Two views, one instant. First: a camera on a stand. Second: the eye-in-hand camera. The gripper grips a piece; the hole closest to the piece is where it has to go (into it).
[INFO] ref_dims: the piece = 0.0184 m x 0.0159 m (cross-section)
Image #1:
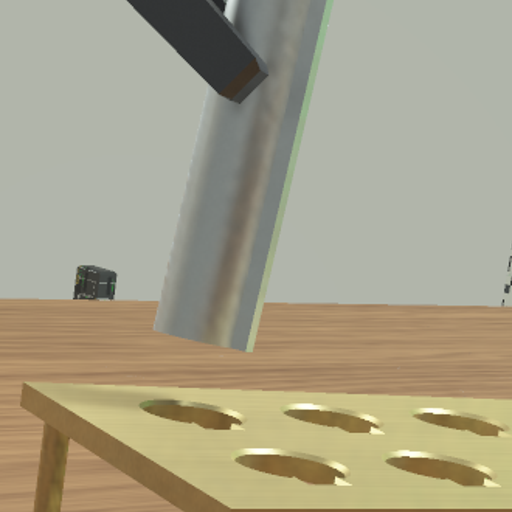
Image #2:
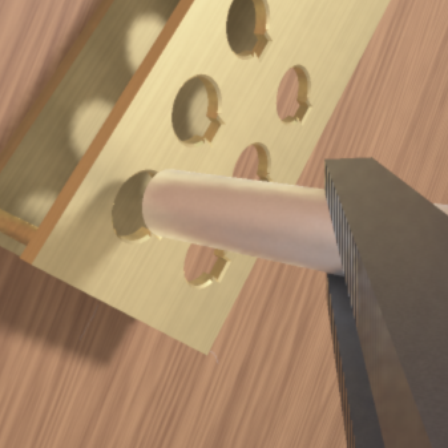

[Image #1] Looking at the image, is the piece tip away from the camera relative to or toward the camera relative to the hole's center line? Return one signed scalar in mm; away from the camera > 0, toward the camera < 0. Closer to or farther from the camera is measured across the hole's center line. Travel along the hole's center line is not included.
+6.4
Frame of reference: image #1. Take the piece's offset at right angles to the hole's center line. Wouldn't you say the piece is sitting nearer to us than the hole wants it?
No
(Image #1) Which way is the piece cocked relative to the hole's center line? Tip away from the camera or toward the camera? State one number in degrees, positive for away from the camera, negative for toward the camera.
-7
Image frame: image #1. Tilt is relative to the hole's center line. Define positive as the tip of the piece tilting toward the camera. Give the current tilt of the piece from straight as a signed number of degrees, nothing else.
7
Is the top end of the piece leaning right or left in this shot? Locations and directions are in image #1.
Right.
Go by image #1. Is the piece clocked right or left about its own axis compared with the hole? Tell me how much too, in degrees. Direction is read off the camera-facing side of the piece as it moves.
Right, 42 degrees
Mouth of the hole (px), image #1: (193, 412)
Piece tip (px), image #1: (195, 339)
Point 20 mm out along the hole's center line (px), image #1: (208, 302)
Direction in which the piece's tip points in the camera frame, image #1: [-0.22, 0.97, 0.08]
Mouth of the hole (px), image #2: (142, 207)
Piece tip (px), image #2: (166, 202)
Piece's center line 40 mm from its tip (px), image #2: (316, 228)
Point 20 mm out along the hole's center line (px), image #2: (200, 230)
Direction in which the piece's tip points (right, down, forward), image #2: [-0.81, -0.11, 0.58]
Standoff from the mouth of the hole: 12.2 mm
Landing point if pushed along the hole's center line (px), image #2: (131, 189)
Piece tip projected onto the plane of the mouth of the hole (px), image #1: (186, 404)
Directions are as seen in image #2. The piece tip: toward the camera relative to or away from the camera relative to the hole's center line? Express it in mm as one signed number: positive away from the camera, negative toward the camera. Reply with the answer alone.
-5.8
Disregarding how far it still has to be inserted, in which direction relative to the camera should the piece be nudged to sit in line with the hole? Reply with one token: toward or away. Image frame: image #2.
away
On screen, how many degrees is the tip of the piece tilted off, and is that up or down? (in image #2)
8°, down
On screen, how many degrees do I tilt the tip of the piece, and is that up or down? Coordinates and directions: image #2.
8°, up
